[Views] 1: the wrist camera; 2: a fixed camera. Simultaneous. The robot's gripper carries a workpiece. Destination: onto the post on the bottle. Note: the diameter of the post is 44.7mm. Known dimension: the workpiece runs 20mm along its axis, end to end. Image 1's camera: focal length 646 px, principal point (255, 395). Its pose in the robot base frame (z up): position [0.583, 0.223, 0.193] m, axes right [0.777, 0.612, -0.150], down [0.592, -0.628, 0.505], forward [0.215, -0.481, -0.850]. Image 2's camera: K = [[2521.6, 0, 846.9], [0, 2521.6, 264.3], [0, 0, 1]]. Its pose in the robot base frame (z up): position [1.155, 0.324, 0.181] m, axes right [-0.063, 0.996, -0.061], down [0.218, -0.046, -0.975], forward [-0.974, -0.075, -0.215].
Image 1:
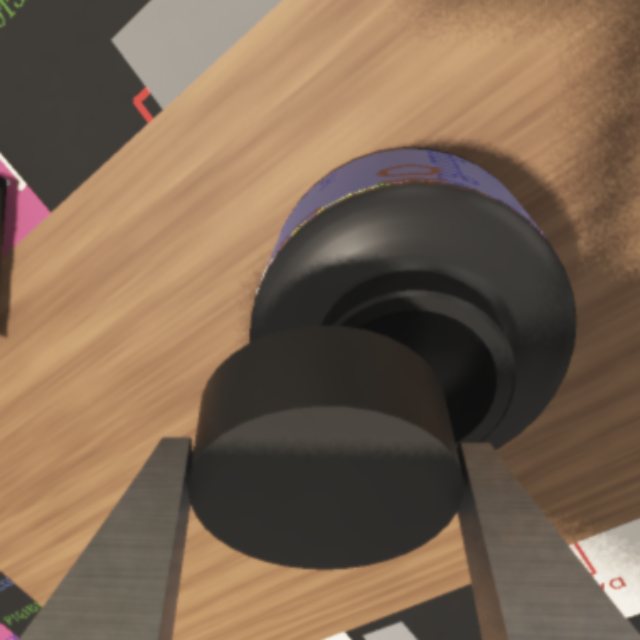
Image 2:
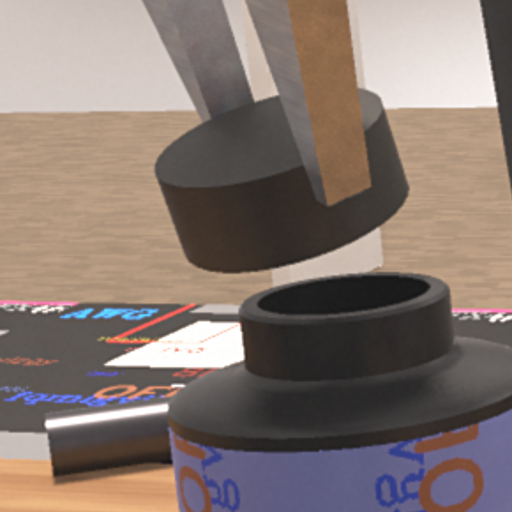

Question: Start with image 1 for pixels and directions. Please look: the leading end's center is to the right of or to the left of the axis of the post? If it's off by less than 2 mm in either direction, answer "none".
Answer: Left
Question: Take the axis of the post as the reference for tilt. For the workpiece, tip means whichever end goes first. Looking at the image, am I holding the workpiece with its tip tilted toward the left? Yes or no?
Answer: Yes
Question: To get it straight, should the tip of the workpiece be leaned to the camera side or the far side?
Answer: Lean it 15.1° to the far side.
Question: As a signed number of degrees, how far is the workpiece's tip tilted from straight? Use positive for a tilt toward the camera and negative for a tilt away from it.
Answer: +15.1°
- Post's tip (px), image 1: (409, 387)
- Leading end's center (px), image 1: (320, 419)
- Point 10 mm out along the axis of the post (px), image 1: (412, 410)
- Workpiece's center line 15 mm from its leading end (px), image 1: (322, 477)
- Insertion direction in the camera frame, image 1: [0.15, -0.51, 0.85]
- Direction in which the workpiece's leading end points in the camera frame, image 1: [0.05, -0.71, 0.70]
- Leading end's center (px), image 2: (297, 219)
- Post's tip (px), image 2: (344, 294)
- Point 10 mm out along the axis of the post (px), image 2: (339, 249)
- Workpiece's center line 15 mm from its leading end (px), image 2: (276, 157)
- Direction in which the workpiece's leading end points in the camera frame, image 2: [0.21, 0.88, 0.42]
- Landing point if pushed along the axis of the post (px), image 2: (304, 282)
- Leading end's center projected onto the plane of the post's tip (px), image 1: (324, 385)
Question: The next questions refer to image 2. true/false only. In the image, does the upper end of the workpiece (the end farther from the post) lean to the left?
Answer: true
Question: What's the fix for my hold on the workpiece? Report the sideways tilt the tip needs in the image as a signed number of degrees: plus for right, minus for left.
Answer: -11.4°
